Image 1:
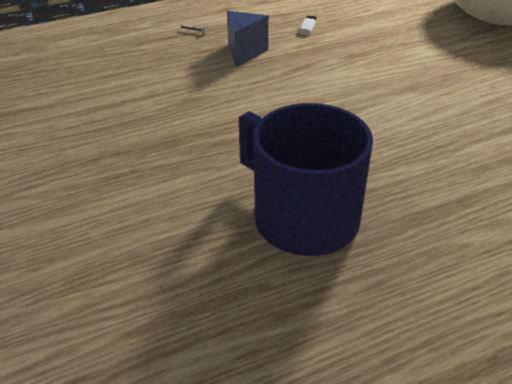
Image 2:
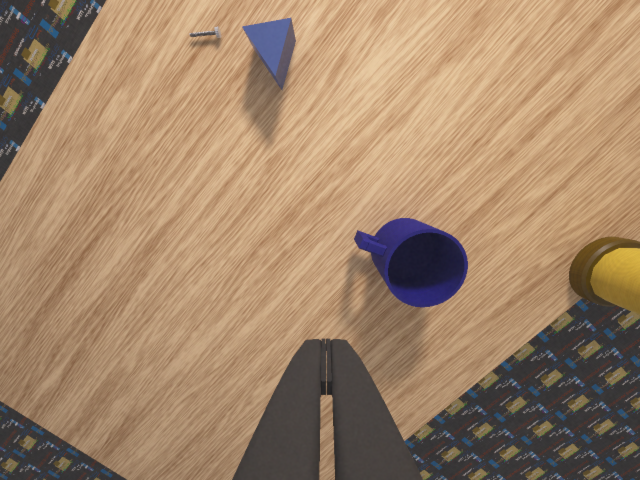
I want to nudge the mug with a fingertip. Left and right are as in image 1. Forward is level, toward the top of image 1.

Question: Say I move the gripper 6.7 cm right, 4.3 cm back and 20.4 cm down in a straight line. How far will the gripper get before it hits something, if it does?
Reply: About 15.4 cm
